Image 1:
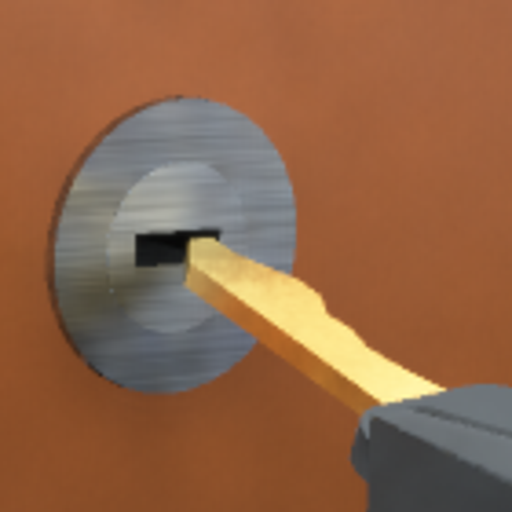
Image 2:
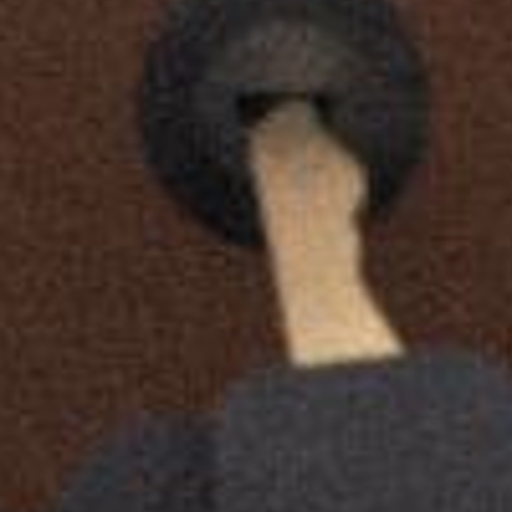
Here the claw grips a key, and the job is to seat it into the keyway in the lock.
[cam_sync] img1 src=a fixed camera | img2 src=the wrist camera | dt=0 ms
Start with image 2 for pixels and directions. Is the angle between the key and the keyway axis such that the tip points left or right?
left
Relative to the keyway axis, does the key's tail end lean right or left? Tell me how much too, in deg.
9° right
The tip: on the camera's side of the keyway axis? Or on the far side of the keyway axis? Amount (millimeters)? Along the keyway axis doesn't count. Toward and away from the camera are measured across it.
0.1 mm to the camera's side
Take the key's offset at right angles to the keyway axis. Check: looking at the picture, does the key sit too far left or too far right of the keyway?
Too far right
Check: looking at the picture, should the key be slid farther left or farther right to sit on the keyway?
Farther left
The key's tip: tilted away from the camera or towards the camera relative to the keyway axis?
towards
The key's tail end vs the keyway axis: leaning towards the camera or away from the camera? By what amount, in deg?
18° away
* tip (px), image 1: (197, 249)
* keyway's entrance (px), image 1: (177, 247)
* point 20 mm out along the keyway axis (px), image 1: (330, 294)
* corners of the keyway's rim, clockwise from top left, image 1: (135, 233), (220, 227), (218, 261), (134, 267)
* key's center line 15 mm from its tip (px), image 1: (324, 342)
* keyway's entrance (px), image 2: (283, 108)
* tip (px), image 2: (294, 114)
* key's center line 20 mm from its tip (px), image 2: (338, 306)
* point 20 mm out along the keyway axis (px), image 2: (280, 210)
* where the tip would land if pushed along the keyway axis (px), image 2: (294, 107)
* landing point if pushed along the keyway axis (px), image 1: (186, 246)
